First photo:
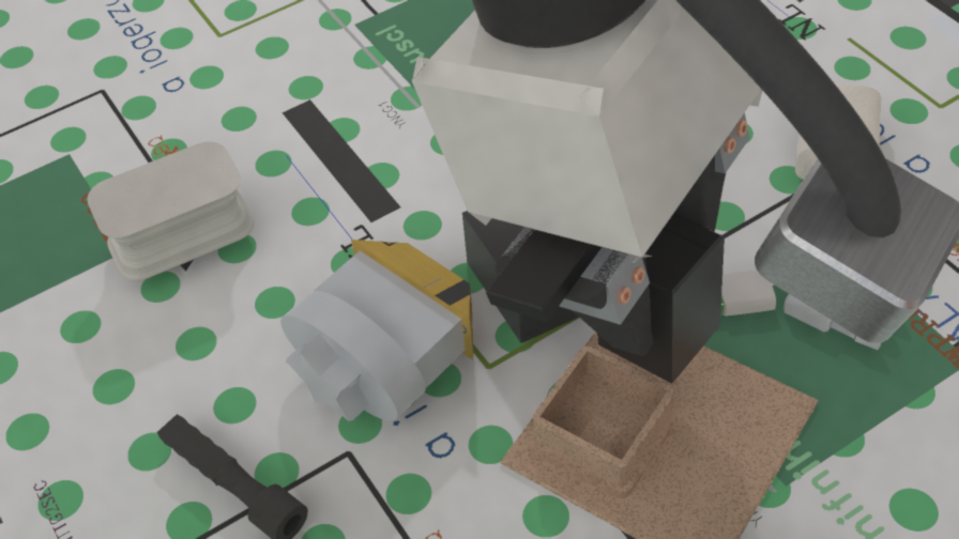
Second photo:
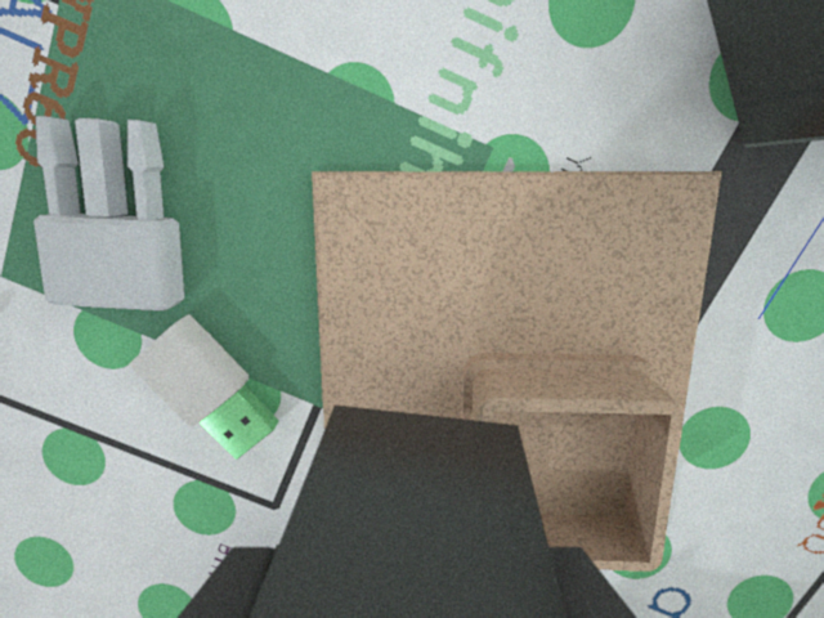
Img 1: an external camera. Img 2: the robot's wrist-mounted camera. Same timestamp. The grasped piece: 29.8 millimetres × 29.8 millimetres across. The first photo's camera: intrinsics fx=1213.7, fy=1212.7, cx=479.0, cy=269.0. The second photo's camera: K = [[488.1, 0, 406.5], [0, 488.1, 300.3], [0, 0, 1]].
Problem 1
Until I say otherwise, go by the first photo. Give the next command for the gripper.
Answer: Tilt the grasped piece's rear end 4 degrees right and 4 degrees toward the camera, pivoting on its tip. Roll it 5 degrees counterclockwise, as seen from its rear end. Shift the grasped piece 1.69 cm left and 2.43 cm toward the camera. Then push it straight in.
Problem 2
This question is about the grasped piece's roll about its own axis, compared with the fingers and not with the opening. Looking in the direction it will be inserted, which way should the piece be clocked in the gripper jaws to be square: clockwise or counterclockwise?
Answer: Counterclockwise
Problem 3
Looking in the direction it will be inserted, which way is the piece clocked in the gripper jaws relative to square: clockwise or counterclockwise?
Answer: Clockwise
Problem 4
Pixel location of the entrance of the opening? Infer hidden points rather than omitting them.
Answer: [603, 403]
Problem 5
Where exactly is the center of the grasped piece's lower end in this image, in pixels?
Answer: [659, 337]
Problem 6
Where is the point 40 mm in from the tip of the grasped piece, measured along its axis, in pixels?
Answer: [658, 257]
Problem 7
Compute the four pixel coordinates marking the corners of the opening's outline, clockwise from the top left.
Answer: [587, 350], [667, 390], [621, 459], [539, 416]
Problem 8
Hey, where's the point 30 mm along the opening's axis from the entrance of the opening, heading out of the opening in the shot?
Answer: [606, 352]
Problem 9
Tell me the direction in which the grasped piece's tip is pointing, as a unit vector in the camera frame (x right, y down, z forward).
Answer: [0.11, 0.68, 0.73]
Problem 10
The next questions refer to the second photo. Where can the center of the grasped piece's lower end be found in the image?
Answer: [417, 485]
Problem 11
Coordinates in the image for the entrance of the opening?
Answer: [574, 489]
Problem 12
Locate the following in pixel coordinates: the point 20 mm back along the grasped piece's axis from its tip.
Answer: [410, 587]
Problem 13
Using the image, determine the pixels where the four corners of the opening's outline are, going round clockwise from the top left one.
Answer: [493, 411], [671, 414], [650, 562], [486, 557]
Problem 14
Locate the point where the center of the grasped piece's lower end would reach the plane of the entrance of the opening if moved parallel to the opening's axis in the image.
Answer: [418, 463]
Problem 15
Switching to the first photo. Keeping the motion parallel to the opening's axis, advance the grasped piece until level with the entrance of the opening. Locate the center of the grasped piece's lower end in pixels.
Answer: [657, 348]
